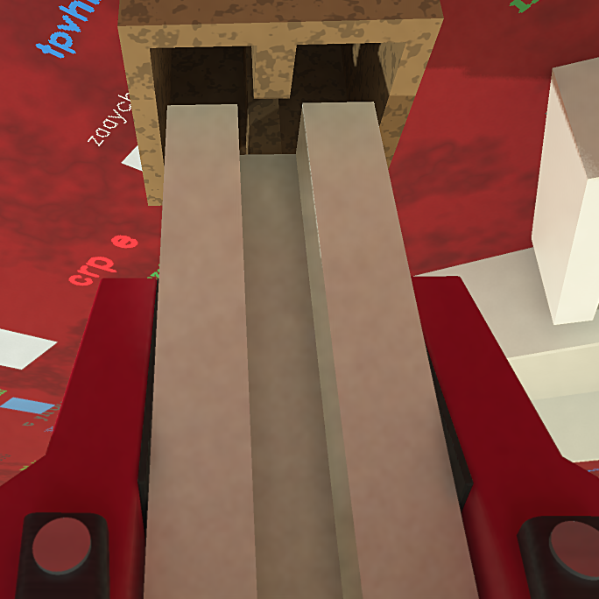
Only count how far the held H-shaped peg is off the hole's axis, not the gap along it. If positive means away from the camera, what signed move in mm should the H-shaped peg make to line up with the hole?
-7.1 mm
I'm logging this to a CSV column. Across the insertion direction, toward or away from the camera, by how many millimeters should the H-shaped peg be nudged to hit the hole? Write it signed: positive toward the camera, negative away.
7.1
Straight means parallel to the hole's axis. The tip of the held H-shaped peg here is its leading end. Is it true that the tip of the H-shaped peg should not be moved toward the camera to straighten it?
No
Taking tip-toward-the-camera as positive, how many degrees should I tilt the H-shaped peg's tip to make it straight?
7 degrees
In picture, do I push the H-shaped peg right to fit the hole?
Yes
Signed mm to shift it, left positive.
-1.1 mm
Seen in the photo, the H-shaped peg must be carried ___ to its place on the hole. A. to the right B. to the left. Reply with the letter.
A
